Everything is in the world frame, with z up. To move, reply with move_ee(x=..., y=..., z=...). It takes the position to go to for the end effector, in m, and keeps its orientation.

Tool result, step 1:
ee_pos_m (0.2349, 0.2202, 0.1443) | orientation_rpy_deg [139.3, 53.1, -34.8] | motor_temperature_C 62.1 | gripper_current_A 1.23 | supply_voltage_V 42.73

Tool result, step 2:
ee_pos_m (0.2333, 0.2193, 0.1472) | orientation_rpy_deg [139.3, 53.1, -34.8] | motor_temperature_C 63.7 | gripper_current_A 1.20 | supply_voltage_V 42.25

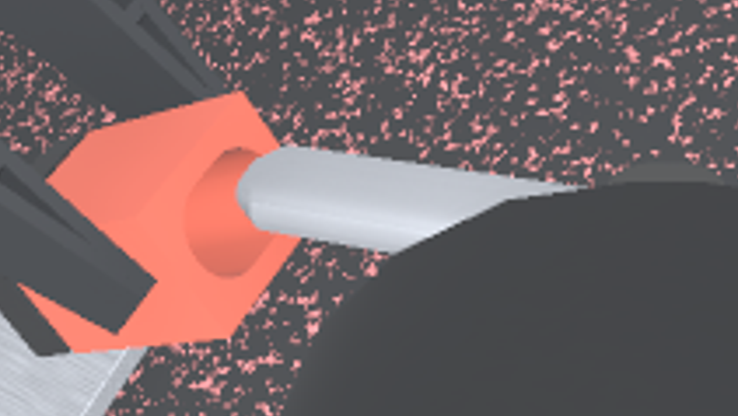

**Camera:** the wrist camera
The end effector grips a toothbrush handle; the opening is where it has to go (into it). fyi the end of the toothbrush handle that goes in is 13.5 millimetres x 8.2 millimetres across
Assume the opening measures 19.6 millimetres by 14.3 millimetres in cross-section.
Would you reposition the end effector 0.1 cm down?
move_ee(x=0.2333, y=0.2193, z=0.1462)
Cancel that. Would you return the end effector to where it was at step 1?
move_ee(x=0.2349, y=0.2202, z=0.1443)
